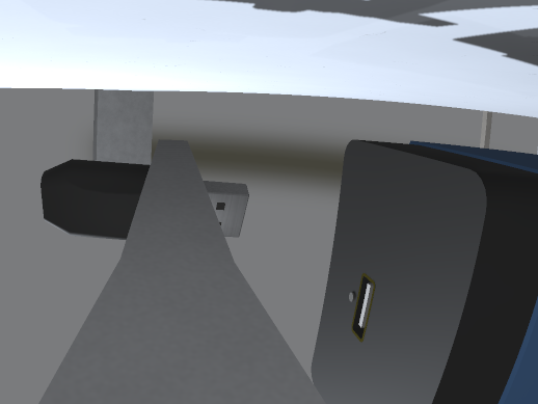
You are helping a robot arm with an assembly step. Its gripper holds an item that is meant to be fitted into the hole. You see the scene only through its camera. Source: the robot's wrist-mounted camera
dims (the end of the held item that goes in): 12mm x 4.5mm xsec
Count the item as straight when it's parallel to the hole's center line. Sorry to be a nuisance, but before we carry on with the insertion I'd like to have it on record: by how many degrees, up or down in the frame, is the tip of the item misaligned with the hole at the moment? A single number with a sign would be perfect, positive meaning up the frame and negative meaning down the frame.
-2°
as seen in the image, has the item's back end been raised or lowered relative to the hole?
it's been raised.
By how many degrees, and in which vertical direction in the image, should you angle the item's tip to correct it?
2° up
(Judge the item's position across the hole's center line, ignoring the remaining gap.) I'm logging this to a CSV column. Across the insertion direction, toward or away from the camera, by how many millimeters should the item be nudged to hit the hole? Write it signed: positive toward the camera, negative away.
14.6
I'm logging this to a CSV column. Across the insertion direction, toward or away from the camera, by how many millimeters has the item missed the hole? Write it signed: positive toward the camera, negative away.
-14.6
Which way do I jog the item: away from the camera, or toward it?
toward
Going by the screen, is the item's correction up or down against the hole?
The correction is down on the screen.
